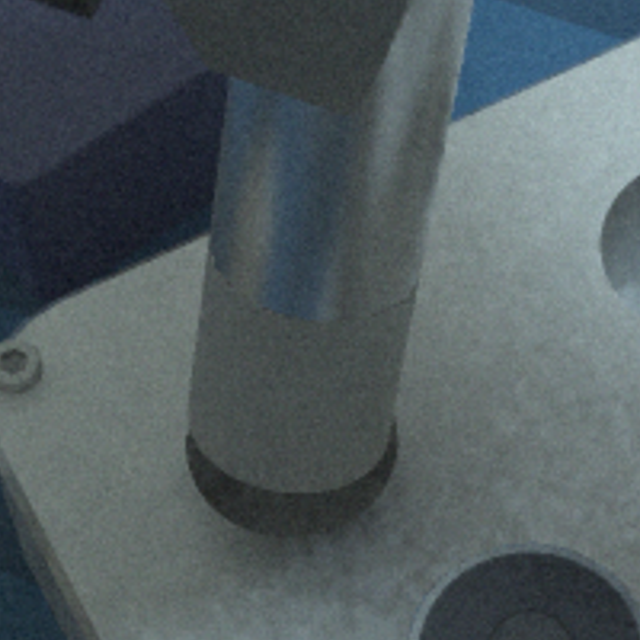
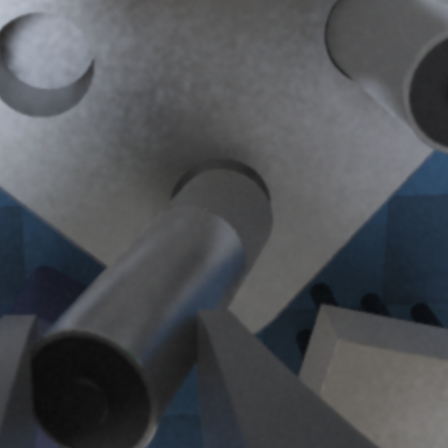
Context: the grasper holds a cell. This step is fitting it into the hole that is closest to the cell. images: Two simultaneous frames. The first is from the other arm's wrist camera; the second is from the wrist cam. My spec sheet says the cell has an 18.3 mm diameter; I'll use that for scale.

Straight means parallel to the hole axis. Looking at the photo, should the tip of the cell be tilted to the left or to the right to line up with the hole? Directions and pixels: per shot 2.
To the left.
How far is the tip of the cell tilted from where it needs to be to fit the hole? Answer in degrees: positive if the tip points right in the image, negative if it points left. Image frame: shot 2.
+21°
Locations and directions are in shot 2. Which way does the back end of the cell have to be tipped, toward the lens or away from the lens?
Away from the lens
